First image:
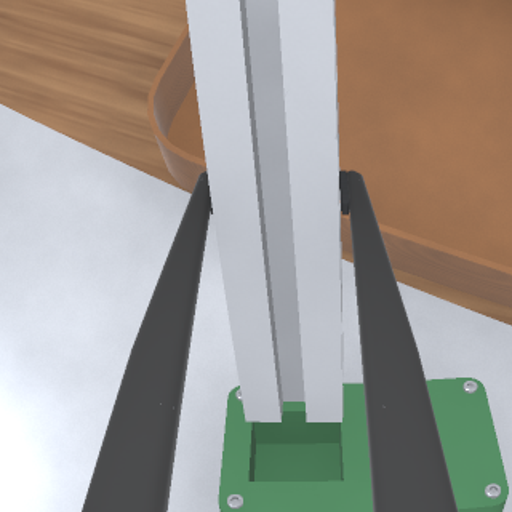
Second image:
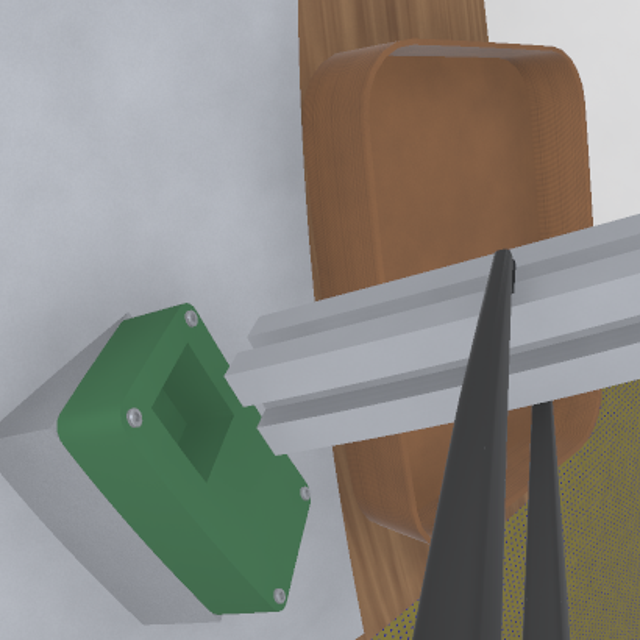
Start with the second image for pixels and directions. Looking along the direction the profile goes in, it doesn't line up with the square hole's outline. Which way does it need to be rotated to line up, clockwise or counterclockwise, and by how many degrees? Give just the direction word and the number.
counterclockwise 2.6
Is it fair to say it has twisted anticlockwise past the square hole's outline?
No
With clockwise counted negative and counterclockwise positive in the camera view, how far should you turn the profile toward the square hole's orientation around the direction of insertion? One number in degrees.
+2.6°
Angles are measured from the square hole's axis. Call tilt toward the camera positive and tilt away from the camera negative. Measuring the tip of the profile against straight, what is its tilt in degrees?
-2.6°
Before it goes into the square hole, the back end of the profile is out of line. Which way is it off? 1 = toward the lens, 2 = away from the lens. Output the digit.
1
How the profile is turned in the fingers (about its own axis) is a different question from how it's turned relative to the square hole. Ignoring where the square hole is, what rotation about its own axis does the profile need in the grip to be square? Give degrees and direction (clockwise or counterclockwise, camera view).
2.6° counterclockwise
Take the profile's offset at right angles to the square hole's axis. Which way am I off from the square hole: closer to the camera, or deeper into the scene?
Deeper into the scene.
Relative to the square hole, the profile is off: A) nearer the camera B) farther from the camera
B
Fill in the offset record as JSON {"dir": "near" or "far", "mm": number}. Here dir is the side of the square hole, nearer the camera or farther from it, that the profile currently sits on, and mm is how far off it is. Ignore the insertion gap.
{"dir": "far", "mm": 6.2}
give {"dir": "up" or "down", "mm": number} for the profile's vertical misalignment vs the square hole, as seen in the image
{"dir": "up", "mm": 3.7}
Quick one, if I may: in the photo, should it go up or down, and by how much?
Down, 3.7 mm
